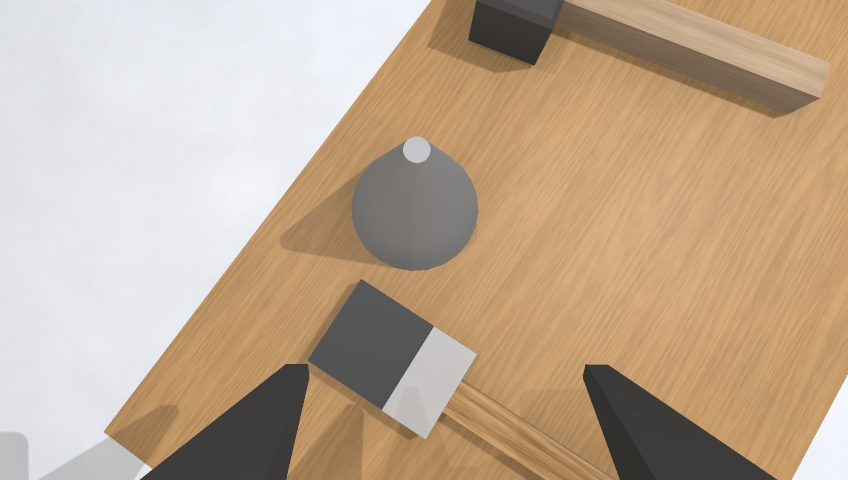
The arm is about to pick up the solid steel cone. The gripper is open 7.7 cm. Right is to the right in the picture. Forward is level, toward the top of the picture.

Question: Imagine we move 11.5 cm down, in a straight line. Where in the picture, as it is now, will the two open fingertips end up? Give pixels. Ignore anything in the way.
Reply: (357, 339) and (503, 339)

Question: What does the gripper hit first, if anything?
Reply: The paintbrush

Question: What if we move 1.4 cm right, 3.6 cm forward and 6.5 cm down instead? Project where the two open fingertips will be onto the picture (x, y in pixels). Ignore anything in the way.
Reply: (378, 262) and (557, 263)

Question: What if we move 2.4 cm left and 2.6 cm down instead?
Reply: (254, 359) and (485, 359)
